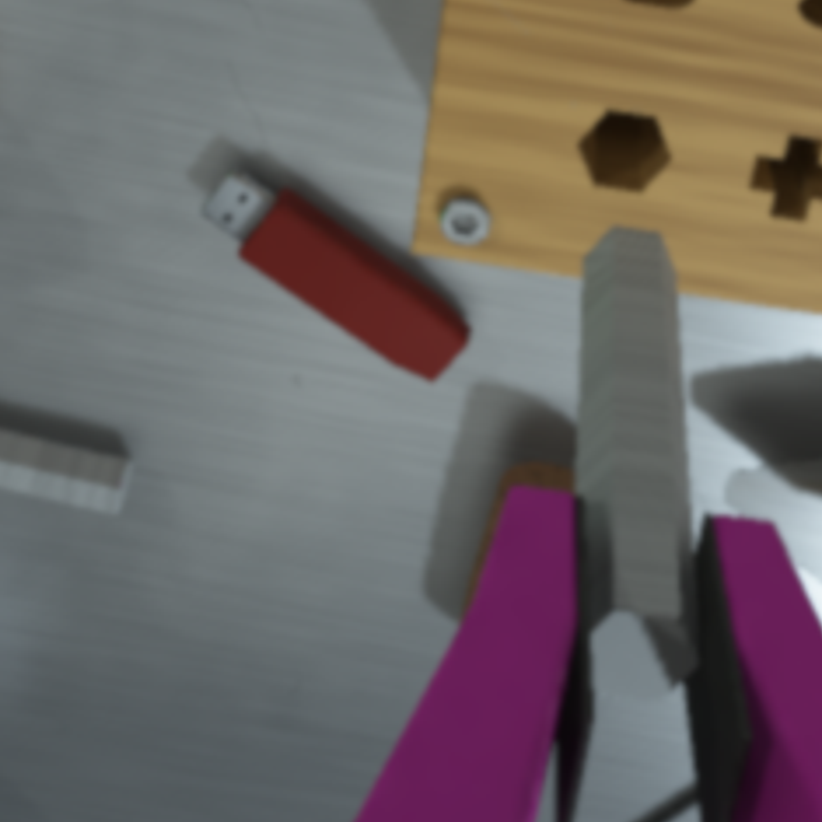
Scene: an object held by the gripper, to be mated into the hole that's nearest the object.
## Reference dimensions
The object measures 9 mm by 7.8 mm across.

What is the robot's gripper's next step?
It's lined up and straight, so guide it straight in.
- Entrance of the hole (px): (624, 151)
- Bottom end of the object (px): (629, 264)
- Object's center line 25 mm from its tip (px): (631, 400)
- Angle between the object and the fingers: 7°
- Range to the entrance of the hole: 19.3 cm
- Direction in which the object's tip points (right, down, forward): [0.03, -0.53, 0.85]
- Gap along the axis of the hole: 26.1 mm
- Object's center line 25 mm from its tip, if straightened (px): (631, 400)
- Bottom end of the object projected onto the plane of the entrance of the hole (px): (627, 153)
